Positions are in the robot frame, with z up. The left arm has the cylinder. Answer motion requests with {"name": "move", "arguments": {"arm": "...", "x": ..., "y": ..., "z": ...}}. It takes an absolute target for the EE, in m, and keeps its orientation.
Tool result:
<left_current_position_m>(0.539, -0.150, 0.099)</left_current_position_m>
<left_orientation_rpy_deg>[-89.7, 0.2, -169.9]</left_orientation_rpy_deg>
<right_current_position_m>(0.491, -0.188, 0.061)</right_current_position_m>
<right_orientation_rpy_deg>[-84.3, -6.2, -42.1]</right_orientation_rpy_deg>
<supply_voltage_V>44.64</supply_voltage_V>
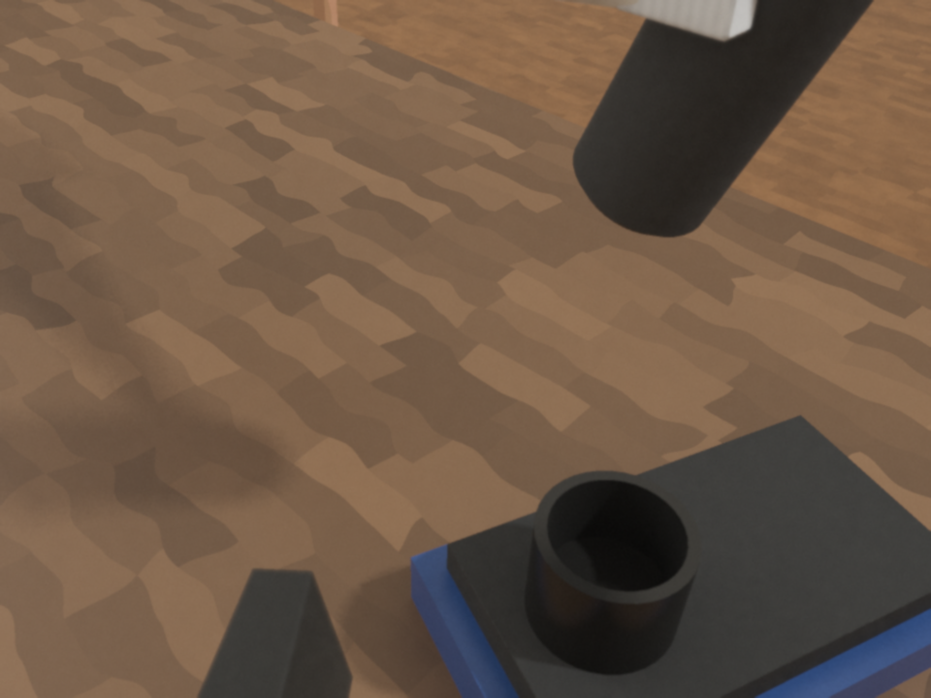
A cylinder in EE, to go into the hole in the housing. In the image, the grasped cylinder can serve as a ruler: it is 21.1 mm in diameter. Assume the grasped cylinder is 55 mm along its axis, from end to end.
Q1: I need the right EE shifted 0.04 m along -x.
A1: {"name": "move", "arguments": {"arm": "right", "x": 0.451, "y": -0.188, "z": 0.061}}
